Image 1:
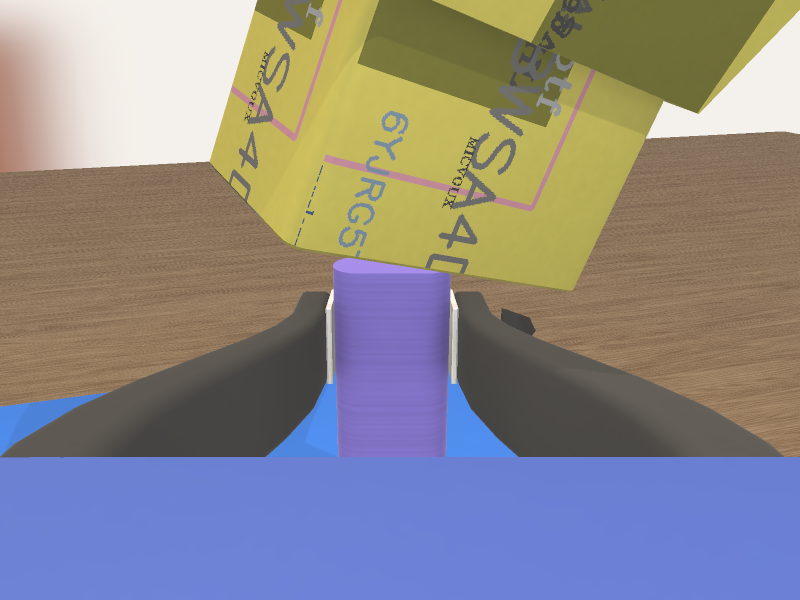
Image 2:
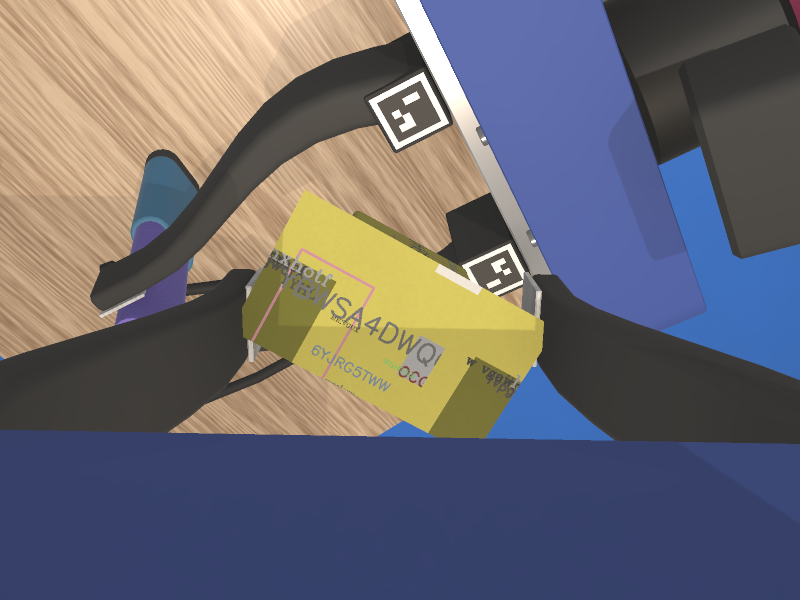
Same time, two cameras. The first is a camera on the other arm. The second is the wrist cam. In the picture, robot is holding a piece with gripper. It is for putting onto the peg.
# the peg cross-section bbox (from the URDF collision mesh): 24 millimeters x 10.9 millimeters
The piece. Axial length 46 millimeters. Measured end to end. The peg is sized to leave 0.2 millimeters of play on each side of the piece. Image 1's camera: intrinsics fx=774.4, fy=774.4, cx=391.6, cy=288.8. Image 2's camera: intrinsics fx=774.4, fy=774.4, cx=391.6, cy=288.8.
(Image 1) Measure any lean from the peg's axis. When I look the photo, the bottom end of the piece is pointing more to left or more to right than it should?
left
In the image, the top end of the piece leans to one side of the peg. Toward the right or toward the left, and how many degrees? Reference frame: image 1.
Toward the right, 21°
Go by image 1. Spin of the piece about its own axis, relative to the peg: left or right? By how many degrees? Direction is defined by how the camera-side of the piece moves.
right, 32 degrees
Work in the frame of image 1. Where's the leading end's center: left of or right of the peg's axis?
right
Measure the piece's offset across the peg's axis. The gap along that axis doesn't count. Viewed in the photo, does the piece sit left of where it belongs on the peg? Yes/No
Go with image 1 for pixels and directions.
No
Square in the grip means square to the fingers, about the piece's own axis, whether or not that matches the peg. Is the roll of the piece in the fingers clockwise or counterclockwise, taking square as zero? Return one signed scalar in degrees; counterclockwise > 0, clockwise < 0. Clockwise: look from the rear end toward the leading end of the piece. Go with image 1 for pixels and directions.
-28
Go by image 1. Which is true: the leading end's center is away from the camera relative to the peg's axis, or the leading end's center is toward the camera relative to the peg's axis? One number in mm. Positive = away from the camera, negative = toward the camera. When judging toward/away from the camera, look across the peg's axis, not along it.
-78.2
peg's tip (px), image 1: (392, 265)
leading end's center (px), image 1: (397, 229)
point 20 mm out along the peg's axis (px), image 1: (392, 166)
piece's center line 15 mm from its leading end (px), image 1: (457, 76)
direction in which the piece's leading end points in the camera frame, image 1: [-0.35, 0.88, 0.31]
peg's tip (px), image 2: (147, 348)
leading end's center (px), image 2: (394, 272)
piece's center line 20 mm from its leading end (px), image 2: (393, 293)
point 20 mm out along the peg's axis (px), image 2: (140, 391)
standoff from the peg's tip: 29.2 mm
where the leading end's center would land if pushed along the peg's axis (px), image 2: (376, 219)
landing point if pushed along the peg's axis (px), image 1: (396, 492)
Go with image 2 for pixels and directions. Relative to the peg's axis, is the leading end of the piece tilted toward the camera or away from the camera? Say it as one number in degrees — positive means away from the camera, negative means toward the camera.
+18
